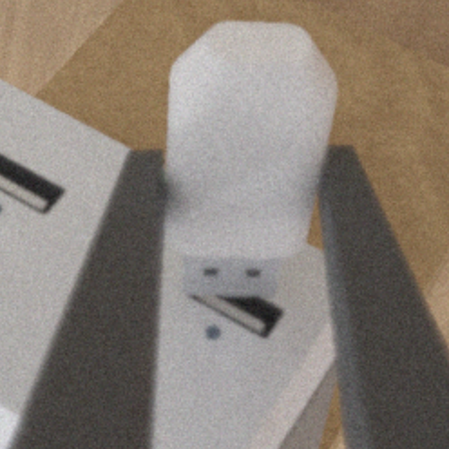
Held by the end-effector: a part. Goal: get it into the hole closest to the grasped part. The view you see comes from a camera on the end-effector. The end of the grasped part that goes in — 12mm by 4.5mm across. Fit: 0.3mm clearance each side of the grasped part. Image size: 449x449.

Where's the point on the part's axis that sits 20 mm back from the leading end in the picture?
(240,189)
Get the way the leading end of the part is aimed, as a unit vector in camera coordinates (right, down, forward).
[-0.09, 0.59, 0.80]
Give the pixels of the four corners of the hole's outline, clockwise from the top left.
(204,265), (286,310), (266,340), (183,294)
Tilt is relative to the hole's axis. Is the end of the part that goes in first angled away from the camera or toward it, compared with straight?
toward
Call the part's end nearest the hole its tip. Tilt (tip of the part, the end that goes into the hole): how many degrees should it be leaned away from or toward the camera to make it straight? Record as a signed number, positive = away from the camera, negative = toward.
3.3°
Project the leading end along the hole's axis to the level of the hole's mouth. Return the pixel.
(227,292)
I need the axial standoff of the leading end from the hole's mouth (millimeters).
3
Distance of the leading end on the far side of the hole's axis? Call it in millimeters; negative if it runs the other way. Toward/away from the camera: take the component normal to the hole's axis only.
1
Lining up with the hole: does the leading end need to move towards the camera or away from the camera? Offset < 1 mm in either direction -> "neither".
towards
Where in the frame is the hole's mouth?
(234,302)
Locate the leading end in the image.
(228,281)
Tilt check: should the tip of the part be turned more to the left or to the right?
right
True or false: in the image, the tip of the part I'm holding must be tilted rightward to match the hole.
True
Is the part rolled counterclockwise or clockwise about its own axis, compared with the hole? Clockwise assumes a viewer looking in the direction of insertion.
counterclockwise
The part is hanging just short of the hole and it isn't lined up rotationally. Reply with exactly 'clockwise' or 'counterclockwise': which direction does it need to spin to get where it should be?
clockwise
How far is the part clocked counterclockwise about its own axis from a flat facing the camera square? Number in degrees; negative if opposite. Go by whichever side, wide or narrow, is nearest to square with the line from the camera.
7.2
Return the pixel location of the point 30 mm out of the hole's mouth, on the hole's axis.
(246,172)
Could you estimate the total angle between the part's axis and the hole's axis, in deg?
3.7
